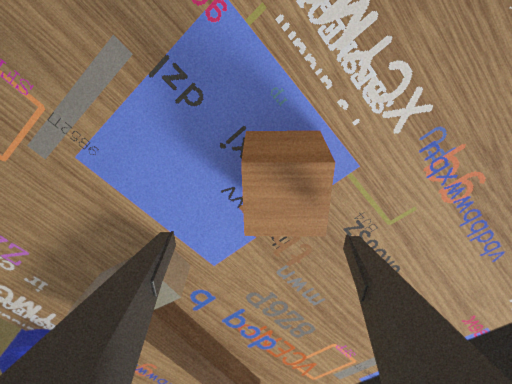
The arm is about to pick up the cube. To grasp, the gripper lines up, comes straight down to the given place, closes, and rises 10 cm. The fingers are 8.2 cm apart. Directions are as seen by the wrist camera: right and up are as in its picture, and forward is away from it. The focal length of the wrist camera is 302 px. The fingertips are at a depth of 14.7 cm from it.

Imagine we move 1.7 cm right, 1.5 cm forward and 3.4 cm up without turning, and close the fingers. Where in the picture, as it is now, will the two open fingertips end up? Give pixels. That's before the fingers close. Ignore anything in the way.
(214, 169) and (368, 172)

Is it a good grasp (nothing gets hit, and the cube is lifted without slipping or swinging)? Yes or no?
Yes
